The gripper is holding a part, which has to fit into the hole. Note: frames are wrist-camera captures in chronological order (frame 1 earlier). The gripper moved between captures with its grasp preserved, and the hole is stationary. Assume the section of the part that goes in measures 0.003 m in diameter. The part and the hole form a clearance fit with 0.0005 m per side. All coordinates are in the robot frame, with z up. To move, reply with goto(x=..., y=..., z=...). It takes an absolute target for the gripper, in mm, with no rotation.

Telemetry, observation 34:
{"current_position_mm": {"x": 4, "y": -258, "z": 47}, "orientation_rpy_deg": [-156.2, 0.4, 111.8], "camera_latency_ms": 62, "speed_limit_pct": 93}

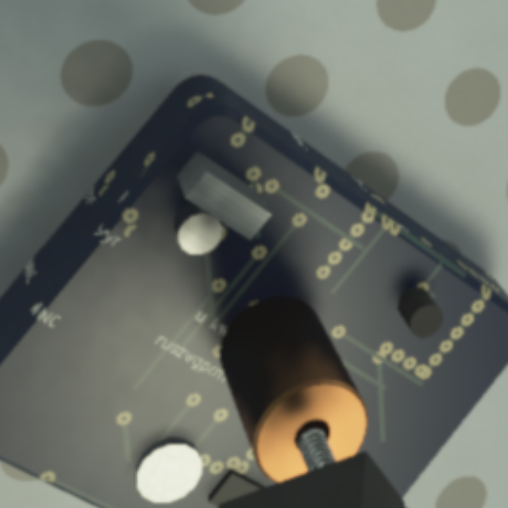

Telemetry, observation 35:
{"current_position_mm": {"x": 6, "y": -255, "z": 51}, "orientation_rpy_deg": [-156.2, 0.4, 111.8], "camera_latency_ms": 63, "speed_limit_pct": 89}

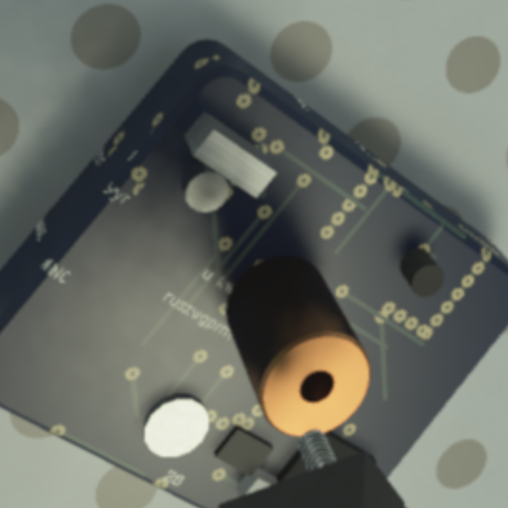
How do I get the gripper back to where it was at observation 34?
goto(x=4, y=-258, z=47)
